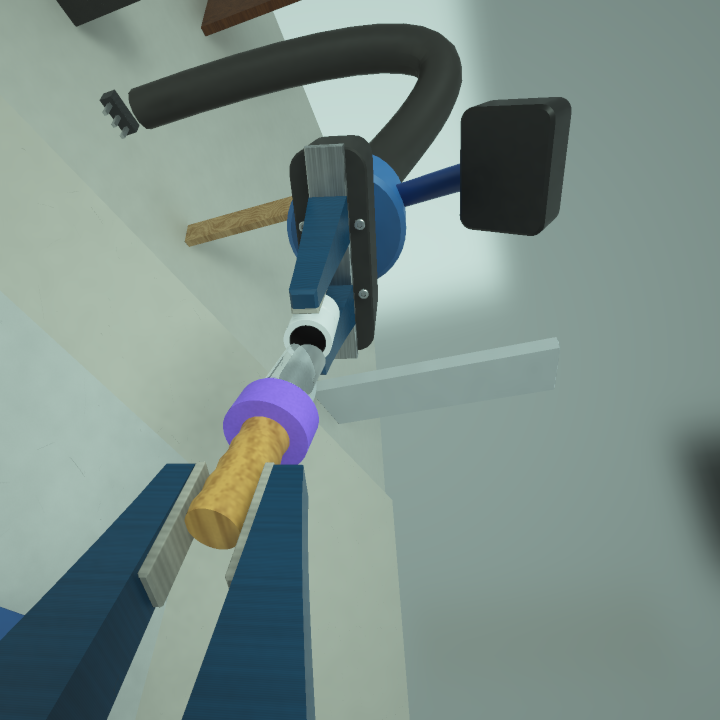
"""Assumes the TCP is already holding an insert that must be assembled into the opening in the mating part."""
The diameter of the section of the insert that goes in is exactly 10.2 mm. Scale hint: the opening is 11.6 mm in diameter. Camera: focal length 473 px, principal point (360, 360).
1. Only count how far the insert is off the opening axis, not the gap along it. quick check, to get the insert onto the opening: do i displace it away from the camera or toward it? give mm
away from the camera, 2.1 mm
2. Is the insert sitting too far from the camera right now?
No
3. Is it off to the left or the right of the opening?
right
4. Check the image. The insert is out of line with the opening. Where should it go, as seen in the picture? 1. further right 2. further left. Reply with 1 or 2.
2
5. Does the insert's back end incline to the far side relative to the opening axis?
Yes
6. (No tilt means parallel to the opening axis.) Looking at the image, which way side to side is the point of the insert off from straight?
Right
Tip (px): (309, 358)
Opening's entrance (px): (307, 341)
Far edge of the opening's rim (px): (303, 355)
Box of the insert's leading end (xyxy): [294, 344, 325, 371]
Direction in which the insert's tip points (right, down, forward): [0.20, -0.51, 0.84]
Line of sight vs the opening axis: 30.4°
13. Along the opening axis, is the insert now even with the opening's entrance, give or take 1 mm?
No
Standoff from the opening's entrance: 12.5 mm
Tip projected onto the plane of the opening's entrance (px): (316, 338)
